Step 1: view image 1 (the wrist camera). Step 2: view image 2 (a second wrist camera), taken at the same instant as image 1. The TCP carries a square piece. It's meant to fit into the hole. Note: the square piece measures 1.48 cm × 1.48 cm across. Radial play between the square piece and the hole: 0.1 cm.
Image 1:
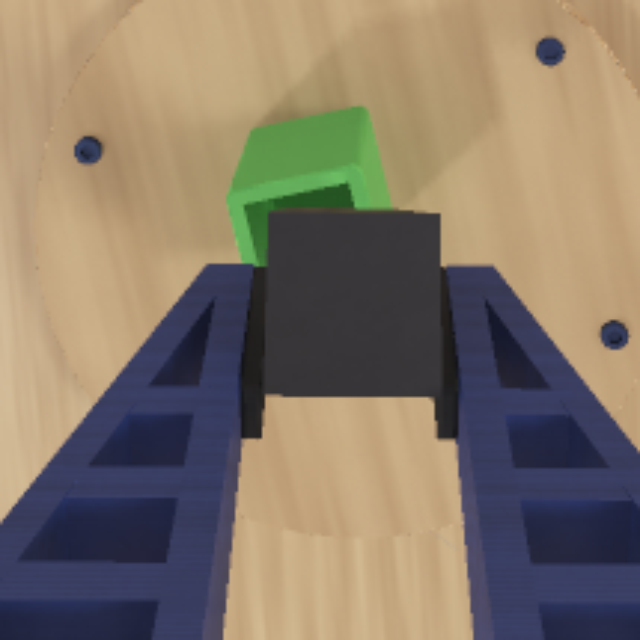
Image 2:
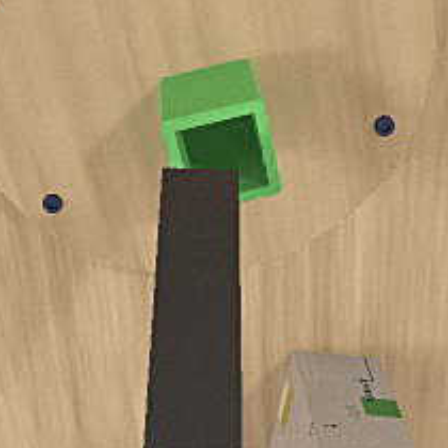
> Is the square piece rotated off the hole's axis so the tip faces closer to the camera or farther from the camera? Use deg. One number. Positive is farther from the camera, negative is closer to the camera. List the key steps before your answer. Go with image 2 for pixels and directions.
If it were straight, the square piece would be seen about 25° from end-on
It's seen about 46° from end-on
Its back end leans 46 - 25 = 21° farther from the camera, so its tip points closer to the camera
Final answer: -21
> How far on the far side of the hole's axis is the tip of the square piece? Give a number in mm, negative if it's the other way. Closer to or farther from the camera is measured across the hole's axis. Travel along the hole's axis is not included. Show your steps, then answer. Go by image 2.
Image 2: tip at [199, 195], hole at [222, 159]
Image 1: tip at [338, 260], hole at [308, 244]
Let g be the gap along the axis, d the offset away from image 2's camera, and s the offset to the right in image 2
s ≈ -5.8 mm
In image 2 it looks 6.2 mm out along the axis: 0.39 g + 0.92 d + 0.04 s = 6.2
In image 1 it looks 1.4 mm out along the axis: 0.4 g - 0.87 d + 0.29 s = 1.4
Solving: g = 11.9 mm, d = 1.9 mm
Final answer: 1.9
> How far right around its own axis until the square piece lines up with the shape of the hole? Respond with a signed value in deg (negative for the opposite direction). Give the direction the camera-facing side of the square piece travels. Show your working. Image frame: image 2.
Across its tip, its midline runs from [162, 194] to [237, 196]
Matched to the hole, that would run from [163, 200] to [236, 189]
So it's rolled about 14° right
Final answer: -14
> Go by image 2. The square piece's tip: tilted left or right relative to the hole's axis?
right
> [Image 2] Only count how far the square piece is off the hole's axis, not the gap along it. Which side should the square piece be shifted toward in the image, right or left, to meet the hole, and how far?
Right, 5.8 mm
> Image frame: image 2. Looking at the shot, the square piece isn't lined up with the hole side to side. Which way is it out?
Left
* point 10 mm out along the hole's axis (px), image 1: [303, 271]
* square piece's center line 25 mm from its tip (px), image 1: [341, 268]
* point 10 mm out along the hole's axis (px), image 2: [226, 178]
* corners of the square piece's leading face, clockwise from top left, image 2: [162, 167], [239, 169], [235, 221], [163, 219]
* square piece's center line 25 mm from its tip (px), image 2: [197, 295]
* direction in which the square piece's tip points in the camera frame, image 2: [0.03, -0.75, 0.66]
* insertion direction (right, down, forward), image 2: [-0.04, -0.46, 0.89]
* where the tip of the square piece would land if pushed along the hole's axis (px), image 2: [197, 171]
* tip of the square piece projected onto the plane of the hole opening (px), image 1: [342, 228]
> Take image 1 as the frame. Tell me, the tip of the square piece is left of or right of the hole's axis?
right
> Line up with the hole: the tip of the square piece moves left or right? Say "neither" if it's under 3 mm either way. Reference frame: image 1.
left
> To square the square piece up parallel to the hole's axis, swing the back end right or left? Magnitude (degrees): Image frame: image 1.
0°
